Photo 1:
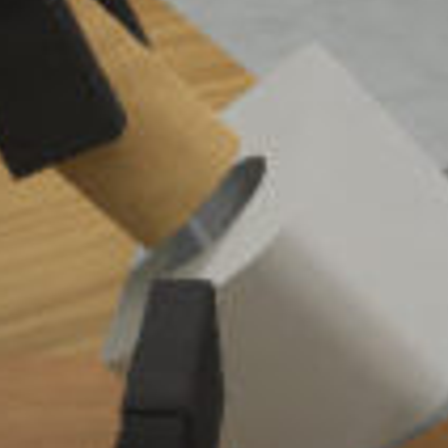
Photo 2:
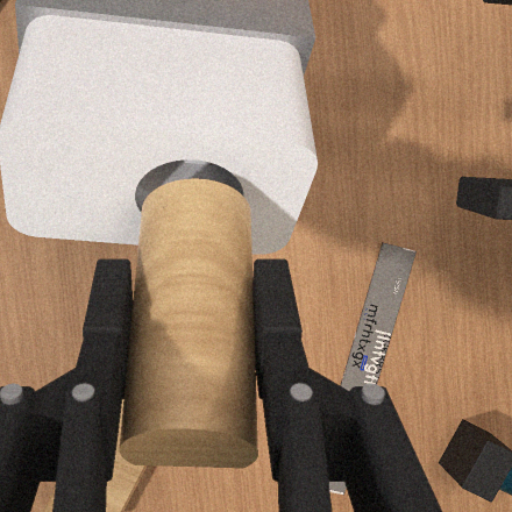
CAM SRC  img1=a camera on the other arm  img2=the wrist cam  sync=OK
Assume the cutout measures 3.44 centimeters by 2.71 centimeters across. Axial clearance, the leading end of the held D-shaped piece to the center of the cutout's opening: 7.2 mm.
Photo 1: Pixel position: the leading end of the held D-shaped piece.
(186, 194)
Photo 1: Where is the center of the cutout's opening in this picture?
(208, 213)
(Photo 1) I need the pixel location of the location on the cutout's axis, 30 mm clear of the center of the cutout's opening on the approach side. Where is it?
(109, 118)
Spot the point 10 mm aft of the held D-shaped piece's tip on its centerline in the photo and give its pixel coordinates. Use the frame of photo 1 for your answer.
(151, 163)
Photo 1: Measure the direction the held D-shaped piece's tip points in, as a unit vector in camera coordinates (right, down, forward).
[0.68, 0.65, 0.33]
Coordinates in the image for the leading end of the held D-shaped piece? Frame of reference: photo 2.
(196, 214)
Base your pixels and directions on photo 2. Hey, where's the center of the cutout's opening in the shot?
(189, 198)
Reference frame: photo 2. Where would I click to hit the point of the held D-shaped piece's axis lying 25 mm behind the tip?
(194, 283)
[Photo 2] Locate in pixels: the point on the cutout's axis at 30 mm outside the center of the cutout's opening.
(189, 276)
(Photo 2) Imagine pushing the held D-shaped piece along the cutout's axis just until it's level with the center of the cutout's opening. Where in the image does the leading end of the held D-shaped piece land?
(196, 197)
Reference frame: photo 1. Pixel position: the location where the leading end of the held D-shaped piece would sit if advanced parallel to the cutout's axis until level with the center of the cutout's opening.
(209, 216)
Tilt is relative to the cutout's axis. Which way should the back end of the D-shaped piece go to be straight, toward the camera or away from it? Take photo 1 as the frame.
Toward the camera, by 2°.
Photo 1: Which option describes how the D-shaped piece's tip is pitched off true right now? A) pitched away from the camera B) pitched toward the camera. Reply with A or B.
B
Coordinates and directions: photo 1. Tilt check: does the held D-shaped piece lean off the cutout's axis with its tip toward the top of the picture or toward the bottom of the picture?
Up
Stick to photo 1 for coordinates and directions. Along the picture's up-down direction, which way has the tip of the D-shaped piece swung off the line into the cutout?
Upward
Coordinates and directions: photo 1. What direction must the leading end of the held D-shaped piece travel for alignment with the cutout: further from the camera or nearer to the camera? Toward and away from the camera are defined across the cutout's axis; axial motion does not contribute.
Further
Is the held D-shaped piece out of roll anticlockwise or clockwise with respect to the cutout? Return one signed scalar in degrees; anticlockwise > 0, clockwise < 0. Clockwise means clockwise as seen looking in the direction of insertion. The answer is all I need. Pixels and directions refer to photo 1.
7
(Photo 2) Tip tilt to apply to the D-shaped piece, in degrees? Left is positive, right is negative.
+2°
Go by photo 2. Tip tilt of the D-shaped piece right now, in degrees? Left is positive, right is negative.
-2°
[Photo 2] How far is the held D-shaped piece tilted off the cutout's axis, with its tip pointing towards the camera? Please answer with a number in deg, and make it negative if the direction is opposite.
3
